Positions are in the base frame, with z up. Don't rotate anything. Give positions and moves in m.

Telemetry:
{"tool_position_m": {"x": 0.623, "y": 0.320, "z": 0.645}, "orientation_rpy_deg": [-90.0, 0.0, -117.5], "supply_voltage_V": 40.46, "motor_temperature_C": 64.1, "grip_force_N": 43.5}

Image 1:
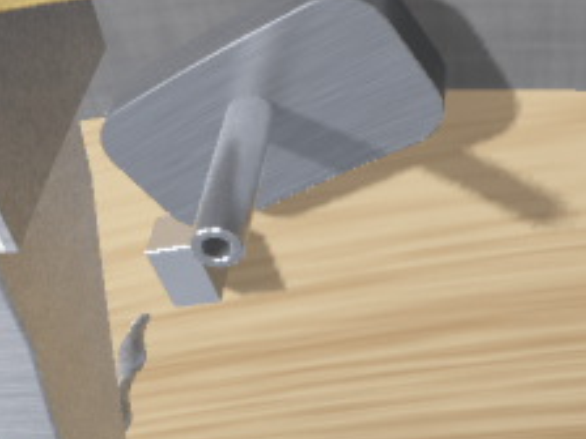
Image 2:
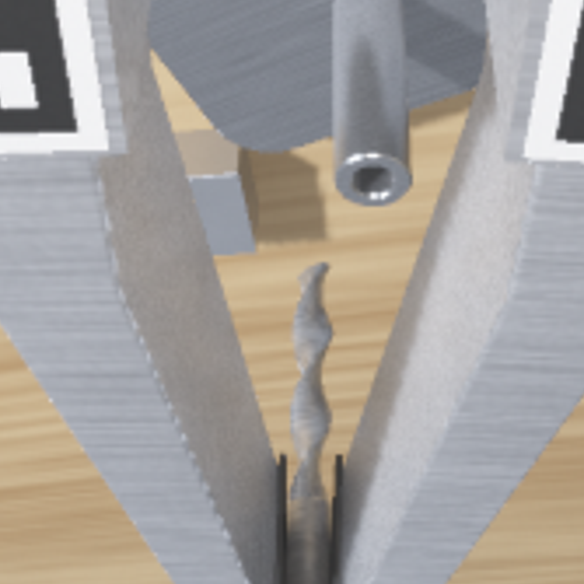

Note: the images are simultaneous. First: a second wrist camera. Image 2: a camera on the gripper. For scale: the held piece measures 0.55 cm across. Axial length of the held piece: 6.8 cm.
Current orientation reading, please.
[-90.0, 0.0, -117.5]

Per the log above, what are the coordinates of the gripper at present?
{"x": 0.623, "y": 0.320, "z": 0.645}

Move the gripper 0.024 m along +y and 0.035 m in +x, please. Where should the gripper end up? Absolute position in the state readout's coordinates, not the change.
{"x": 0.658, "y": 0.344, "z": 0.645}
